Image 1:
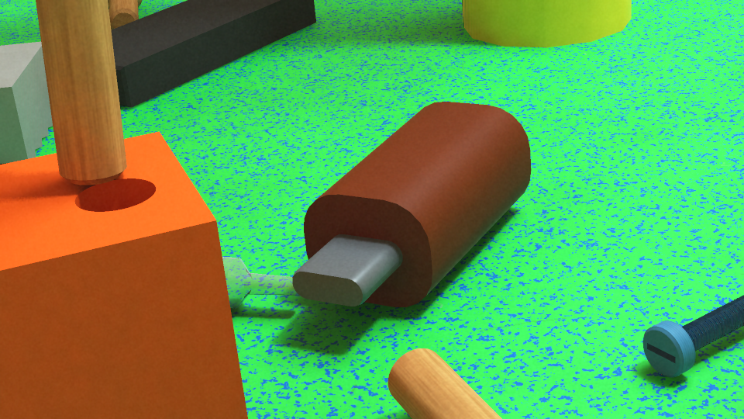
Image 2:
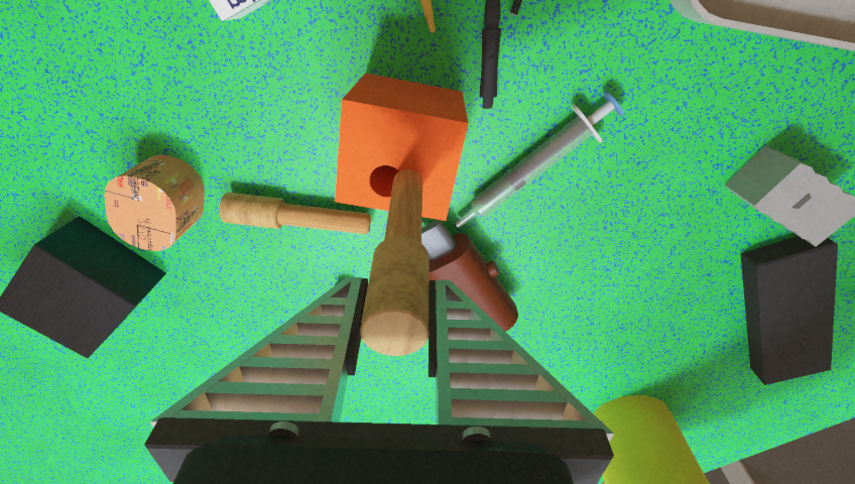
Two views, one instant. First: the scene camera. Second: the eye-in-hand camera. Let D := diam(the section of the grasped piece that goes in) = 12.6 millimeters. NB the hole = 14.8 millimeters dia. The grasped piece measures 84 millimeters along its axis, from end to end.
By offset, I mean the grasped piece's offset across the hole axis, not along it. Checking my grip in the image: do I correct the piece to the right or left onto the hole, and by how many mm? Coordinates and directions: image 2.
Left, 8.9 mm
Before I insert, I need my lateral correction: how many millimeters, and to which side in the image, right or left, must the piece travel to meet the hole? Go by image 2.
8.9 mm, left
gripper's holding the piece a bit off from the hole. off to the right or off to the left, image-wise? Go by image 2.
to the right
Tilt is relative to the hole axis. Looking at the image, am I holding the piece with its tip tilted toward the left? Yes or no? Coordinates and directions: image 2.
Yes
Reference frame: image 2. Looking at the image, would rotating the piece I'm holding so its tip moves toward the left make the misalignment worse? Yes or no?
Yes
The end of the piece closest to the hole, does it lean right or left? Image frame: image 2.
It leans left.
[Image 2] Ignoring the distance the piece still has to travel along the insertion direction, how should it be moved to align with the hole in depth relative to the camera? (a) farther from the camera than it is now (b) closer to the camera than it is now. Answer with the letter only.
a
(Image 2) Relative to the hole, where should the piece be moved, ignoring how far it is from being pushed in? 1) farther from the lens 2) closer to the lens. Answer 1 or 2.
1
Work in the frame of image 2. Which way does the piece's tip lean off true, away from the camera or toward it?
Toward
